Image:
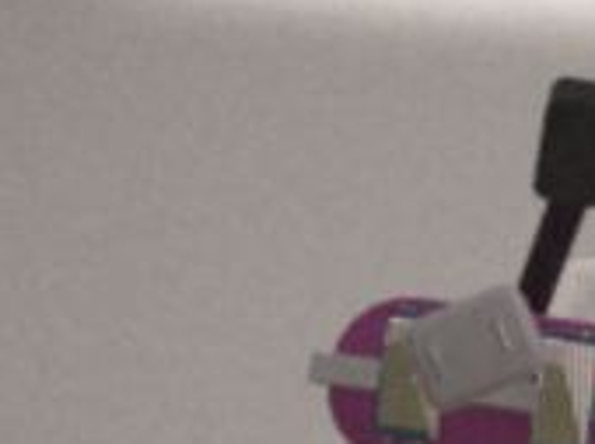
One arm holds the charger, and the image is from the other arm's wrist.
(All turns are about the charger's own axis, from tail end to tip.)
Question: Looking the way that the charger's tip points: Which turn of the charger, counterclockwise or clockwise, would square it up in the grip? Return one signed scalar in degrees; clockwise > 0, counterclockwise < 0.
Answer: -31
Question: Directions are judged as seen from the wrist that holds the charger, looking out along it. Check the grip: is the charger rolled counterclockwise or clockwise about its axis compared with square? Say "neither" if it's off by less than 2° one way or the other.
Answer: Clockwise
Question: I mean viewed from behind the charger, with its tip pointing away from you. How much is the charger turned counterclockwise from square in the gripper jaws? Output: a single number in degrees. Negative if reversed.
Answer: -31
